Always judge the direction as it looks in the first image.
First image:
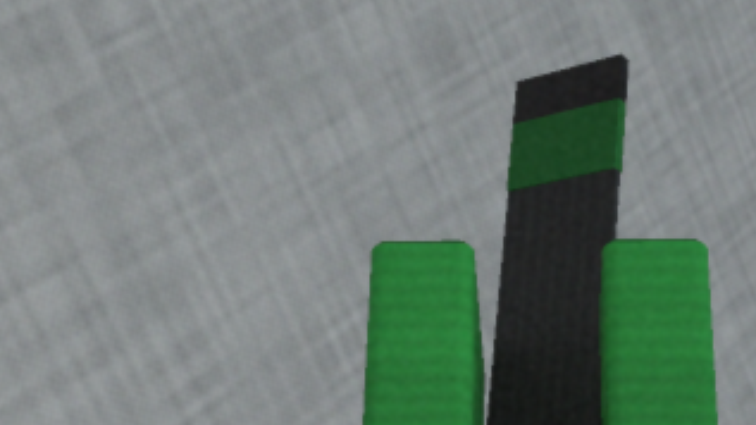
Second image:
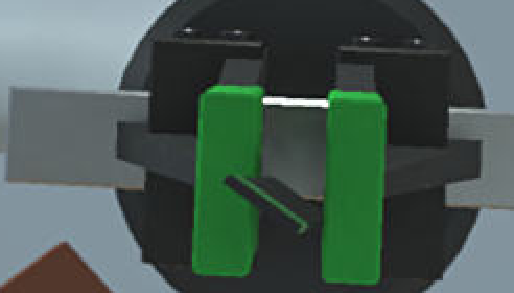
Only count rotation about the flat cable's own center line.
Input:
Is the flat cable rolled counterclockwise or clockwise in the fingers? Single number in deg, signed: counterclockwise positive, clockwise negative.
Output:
32
